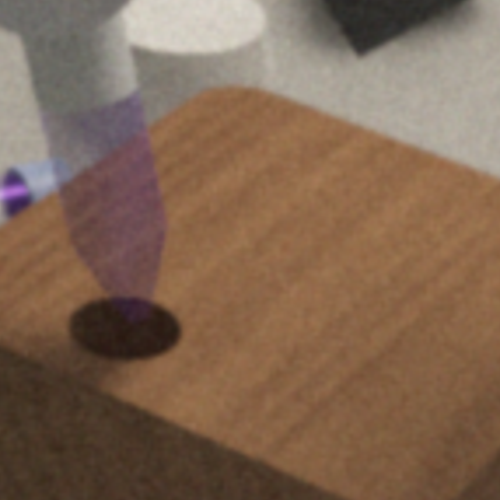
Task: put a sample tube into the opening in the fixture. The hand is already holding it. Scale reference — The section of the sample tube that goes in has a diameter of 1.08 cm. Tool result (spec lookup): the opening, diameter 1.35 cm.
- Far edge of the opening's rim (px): [126, 296]
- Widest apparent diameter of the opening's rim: 114 px
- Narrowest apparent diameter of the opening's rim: 64 px
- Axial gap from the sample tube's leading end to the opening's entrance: 5.4 mm
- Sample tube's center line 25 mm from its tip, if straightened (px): [144, 108]
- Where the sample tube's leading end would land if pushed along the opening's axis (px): [136, 356]
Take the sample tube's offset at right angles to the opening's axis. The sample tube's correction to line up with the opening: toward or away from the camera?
Away
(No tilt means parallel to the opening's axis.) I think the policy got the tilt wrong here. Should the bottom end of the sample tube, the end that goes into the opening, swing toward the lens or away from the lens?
away
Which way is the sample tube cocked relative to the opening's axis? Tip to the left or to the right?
Right
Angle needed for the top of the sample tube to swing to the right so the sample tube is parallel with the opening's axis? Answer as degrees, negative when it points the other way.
14
